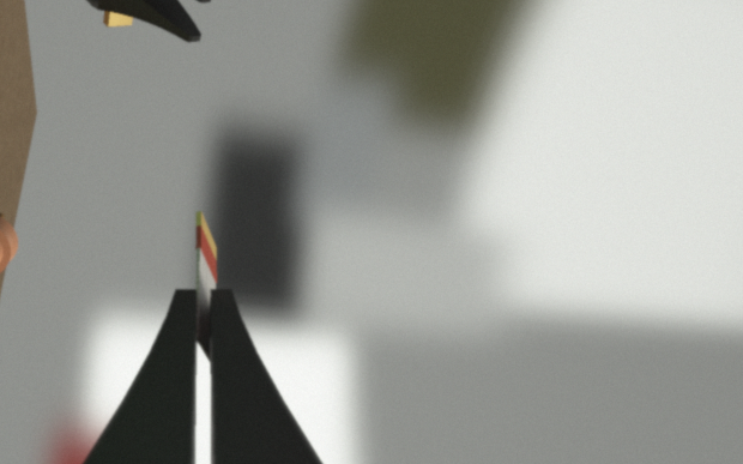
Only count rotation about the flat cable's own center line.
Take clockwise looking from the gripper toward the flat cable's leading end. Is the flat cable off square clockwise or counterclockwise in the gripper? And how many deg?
16 degrees counterclockwise
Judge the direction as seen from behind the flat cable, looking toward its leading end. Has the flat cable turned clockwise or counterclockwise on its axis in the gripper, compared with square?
Counterclockwise
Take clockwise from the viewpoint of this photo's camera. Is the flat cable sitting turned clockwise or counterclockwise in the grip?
Counterclockwise
